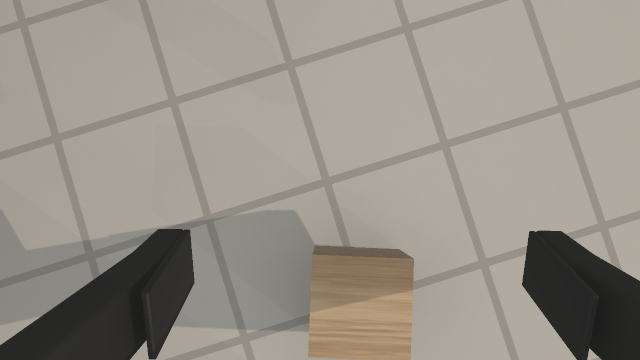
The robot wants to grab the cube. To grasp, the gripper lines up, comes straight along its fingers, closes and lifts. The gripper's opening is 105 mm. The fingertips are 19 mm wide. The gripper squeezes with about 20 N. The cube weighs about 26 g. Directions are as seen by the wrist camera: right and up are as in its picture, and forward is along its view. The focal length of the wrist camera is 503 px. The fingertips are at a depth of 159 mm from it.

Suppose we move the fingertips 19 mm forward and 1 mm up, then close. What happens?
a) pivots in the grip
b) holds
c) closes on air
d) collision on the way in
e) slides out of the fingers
b

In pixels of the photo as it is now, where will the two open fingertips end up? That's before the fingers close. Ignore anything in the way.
(206, 245) and (503, 247)

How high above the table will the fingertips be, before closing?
30 mm

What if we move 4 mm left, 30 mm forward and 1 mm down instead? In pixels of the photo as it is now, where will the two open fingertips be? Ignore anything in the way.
(201, 245) and (480, 247)

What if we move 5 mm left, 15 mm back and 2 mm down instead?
(163, 269) and (528, 272)

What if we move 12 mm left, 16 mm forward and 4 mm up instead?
(170, 236) and (471, 238)
